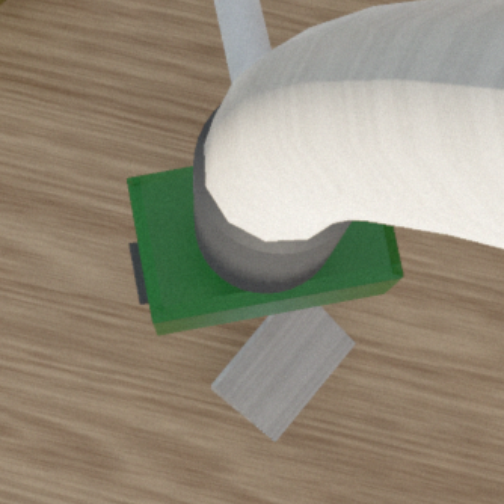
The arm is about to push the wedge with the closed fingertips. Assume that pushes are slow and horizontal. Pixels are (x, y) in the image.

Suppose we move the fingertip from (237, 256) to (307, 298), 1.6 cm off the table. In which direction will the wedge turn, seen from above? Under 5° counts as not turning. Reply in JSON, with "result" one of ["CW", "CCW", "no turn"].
{"result": "CW"}
